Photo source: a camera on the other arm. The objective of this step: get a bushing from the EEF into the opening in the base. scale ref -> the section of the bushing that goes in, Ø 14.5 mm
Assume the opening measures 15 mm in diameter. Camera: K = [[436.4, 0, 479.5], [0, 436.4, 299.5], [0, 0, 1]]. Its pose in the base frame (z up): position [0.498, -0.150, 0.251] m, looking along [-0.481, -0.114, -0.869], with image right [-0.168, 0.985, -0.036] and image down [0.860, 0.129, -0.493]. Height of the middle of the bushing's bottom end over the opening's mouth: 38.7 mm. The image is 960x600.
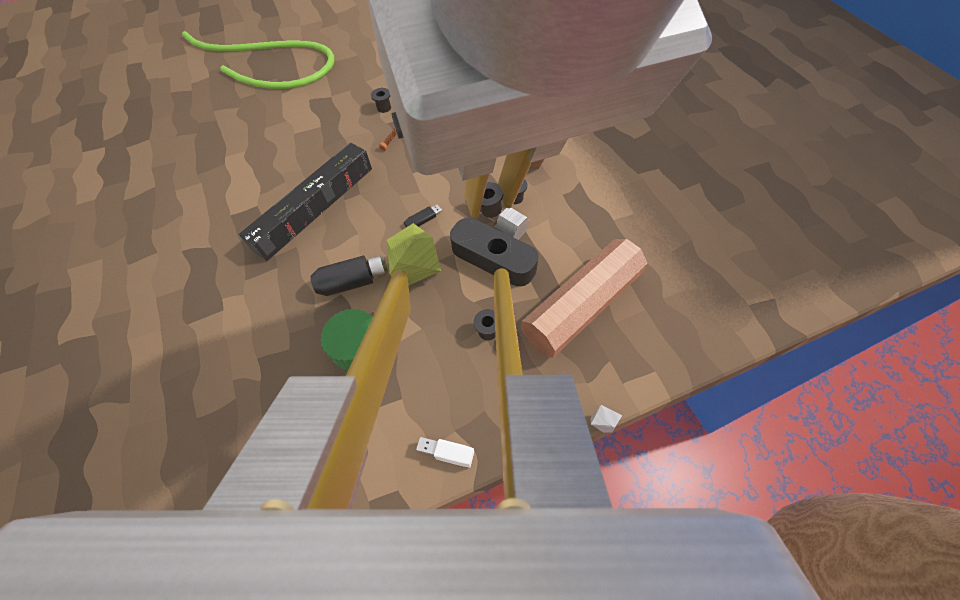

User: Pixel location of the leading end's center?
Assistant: [491, 209]
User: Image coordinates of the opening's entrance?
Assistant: [497, 246]
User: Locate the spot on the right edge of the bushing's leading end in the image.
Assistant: [501, 208]
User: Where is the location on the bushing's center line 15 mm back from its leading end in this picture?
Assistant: [488, 194]
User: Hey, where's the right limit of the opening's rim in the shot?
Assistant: [507, 246]
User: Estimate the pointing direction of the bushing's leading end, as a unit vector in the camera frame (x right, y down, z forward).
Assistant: [0.15, 0.46, 0.88]
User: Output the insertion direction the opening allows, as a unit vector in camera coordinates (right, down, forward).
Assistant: [0.04, 0.49, 0.87]
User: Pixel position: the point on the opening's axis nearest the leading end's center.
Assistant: [497, 212]
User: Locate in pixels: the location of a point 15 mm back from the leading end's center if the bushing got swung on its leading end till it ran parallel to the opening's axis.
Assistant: [491, 194]
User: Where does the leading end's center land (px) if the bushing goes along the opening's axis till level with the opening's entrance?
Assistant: [492, 243]
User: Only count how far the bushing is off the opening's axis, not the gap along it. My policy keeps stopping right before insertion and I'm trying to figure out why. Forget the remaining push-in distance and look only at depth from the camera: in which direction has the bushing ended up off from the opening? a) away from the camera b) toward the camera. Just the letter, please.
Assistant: a
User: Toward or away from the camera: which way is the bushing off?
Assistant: Away from the camera
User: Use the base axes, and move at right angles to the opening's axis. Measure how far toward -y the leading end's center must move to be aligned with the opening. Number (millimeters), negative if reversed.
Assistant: -4
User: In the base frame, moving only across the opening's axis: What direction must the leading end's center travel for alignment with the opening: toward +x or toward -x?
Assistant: +x
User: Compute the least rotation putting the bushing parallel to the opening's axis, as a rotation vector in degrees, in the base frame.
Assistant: [-6, -3, 0]
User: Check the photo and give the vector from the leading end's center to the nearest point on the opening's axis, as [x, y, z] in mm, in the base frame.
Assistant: [2.2, 4.3, 0.0]
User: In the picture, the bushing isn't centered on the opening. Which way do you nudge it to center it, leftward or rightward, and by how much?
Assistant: Rightward, 4 mm
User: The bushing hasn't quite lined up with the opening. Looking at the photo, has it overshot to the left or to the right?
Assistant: It has overshot to the left.
